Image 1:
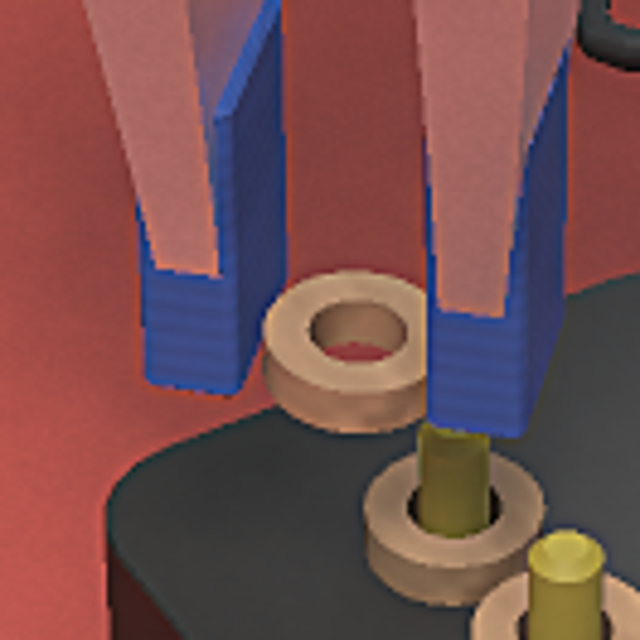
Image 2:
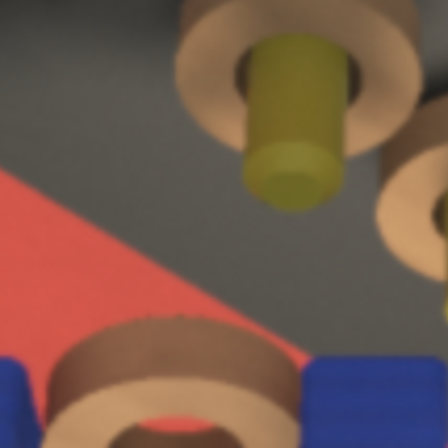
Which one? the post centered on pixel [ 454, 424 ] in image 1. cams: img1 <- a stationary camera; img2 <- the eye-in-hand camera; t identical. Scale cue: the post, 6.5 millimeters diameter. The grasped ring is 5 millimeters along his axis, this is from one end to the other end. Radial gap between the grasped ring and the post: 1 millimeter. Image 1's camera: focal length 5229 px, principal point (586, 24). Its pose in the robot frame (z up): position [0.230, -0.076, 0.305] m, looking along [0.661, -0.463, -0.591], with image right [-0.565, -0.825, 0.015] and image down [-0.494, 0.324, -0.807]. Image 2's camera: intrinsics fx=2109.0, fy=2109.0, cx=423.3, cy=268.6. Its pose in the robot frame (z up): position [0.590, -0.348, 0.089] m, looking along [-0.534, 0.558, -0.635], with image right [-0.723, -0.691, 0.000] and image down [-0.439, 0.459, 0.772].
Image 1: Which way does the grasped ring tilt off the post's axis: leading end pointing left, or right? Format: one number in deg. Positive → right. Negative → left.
-3

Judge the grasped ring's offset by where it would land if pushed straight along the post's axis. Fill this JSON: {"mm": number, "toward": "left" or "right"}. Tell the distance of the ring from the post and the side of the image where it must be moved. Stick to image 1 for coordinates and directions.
{"mm": 9, "toward": "right"}

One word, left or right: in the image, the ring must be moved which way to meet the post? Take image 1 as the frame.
right

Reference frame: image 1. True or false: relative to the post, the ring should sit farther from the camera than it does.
True
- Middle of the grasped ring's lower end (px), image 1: (355, 374)
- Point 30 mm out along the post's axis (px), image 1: (454, 159)
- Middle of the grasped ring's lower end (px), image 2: (177, 392)
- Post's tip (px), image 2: (292, 191)
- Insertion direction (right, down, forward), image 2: [0.00, -0.77, 0.64]
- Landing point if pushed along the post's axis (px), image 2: (189, 264)
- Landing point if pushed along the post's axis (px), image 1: (357, 464)
